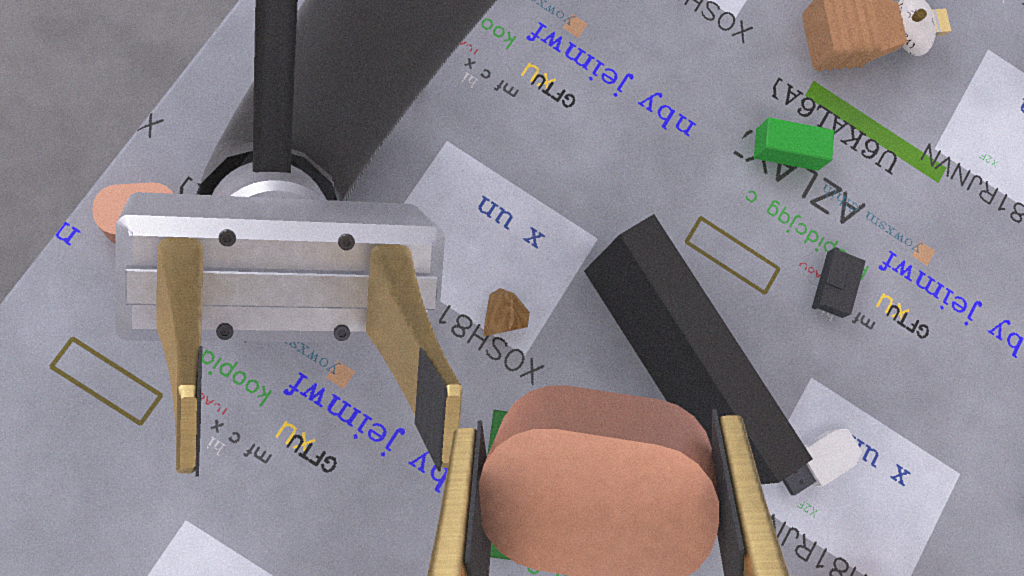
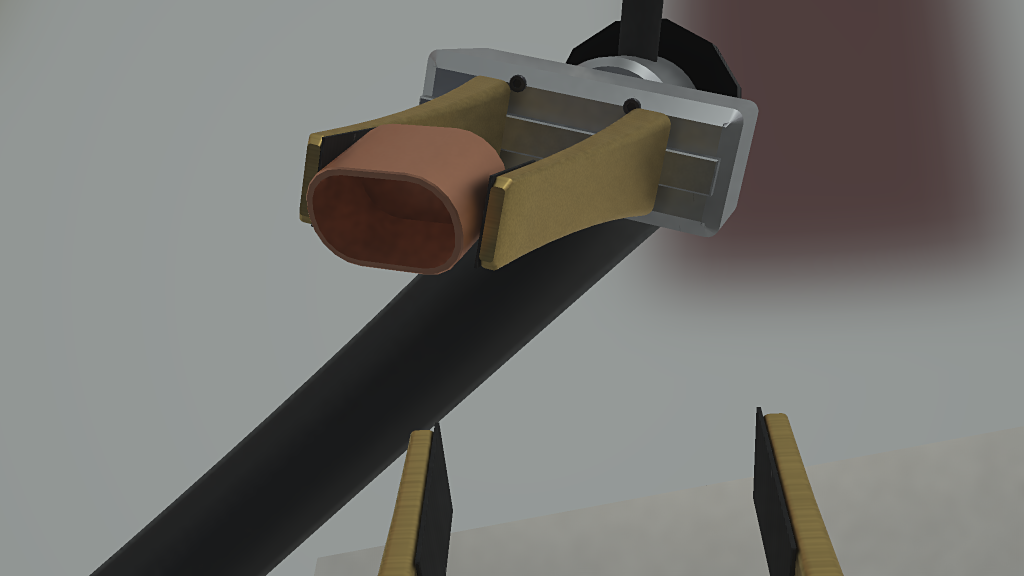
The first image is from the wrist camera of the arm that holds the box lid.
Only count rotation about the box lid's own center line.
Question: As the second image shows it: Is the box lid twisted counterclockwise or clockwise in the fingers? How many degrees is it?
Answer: Counterclockwise, 11°
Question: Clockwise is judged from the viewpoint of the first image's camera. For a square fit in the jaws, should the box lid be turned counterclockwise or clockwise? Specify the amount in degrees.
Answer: Counterclockwise, 11°
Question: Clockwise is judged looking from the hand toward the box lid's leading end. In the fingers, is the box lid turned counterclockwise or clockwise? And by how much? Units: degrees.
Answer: Clockwise, 11°
